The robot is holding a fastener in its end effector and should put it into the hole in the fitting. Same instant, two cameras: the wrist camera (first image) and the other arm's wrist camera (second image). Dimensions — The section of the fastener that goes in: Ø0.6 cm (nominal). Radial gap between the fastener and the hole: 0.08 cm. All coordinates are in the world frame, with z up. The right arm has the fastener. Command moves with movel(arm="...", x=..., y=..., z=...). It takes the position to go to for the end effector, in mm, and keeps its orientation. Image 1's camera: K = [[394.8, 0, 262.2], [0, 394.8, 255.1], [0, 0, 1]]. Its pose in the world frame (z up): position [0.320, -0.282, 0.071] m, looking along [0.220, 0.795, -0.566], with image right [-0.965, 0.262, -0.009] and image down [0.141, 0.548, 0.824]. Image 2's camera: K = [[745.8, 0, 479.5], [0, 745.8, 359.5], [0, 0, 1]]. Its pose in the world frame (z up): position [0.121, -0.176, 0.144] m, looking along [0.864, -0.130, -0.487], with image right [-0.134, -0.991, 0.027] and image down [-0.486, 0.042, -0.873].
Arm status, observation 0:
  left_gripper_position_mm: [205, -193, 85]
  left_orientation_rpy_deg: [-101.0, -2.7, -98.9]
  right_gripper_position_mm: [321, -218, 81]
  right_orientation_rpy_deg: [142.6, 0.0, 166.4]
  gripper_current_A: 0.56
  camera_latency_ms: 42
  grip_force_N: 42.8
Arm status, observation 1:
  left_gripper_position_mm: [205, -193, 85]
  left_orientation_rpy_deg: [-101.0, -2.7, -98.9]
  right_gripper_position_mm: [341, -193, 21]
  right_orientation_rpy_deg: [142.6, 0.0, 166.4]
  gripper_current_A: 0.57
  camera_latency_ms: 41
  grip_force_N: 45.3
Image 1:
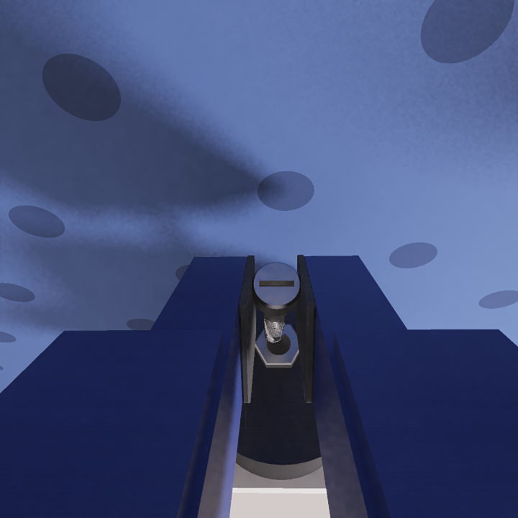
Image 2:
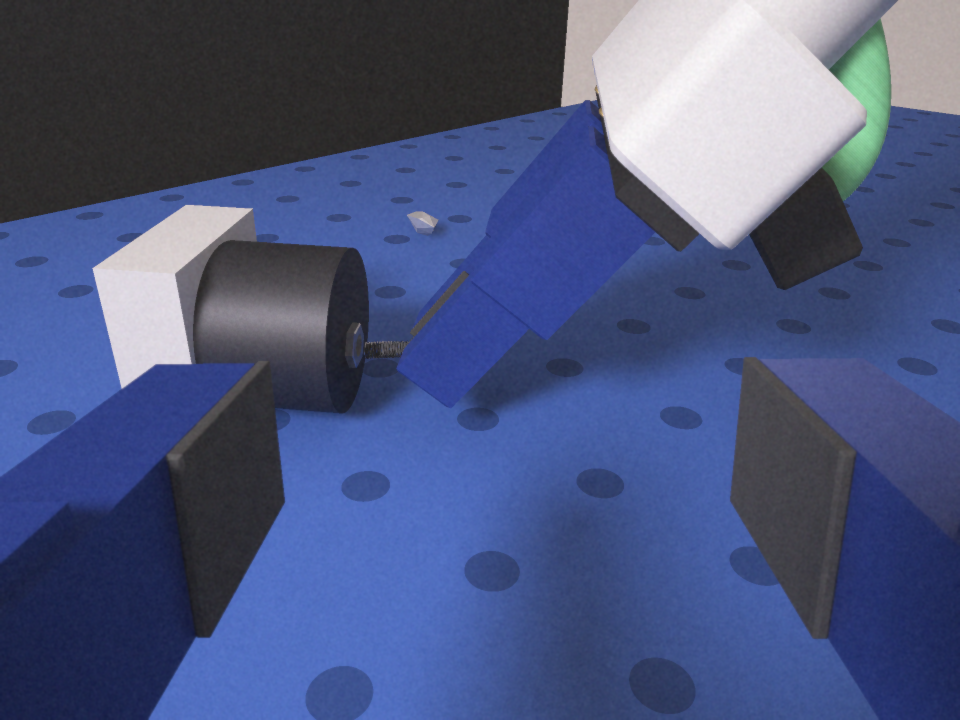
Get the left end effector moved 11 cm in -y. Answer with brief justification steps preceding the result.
Now at [205, -193, 85]
Move by [0, -110, 0]
x: 205 + 0 = 205
y: -193 - 110 = -303
z: 85 + 0 = 85
Answer: movel(arm="left", x=205, y=-303, z=85)
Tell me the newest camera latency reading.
41 ms
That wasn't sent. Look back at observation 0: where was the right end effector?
[321, -218, 81]
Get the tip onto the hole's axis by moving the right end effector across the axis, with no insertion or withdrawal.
movel(arm="right", x=340, y=-193, z=23)
